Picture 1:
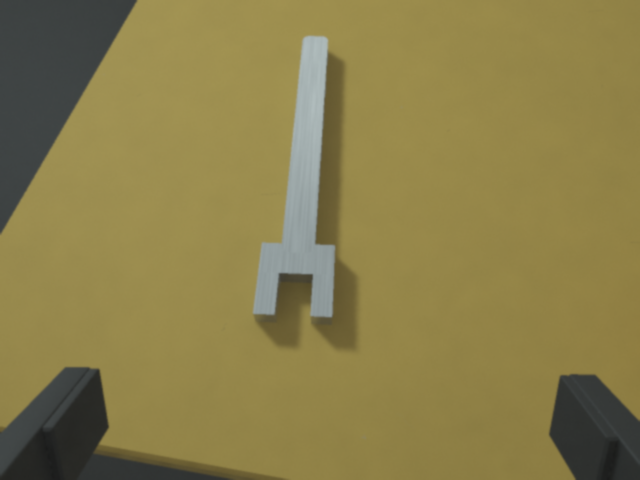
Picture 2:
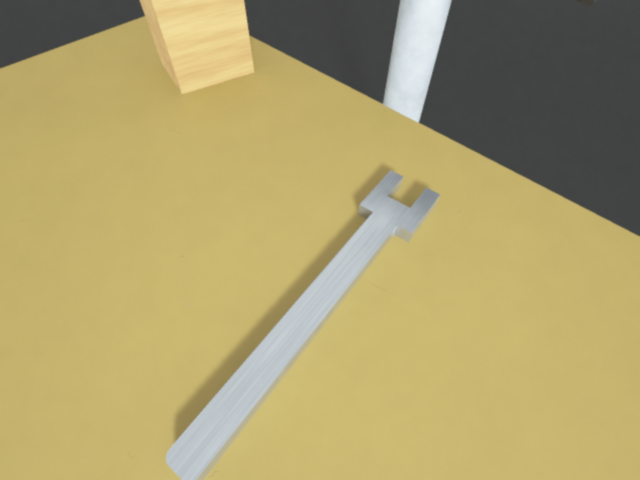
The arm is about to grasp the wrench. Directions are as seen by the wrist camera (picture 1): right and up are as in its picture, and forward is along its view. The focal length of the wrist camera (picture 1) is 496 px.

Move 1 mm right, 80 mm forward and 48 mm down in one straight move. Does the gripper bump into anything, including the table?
No.

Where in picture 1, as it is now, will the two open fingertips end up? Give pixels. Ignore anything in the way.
[195, 455] and [459, 460]

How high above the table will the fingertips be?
17 mm

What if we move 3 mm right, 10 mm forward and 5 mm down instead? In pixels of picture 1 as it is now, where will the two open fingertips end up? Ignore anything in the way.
[134, 404] and [545, 411]

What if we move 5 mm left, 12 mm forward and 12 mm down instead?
[105, 430] and [509, 437]

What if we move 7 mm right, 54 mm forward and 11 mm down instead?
[195, 380] and [499, 385]

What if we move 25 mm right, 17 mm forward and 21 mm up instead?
[226, 298] and [619, 303]

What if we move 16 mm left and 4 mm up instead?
[36, 381] and [483, 388]
